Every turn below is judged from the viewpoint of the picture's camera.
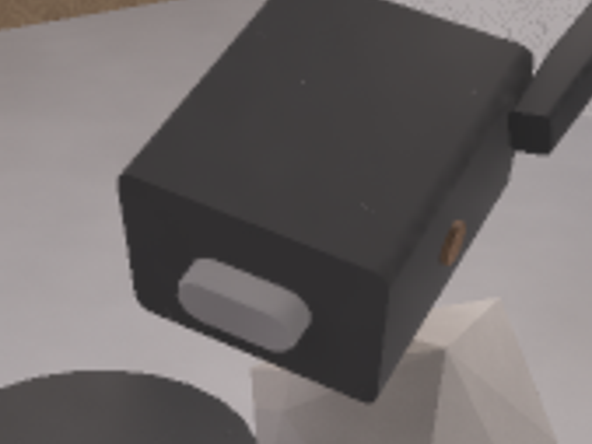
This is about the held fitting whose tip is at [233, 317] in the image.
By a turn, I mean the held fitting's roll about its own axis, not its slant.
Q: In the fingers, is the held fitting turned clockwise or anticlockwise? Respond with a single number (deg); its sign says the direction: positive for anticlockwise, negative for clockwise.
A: -13
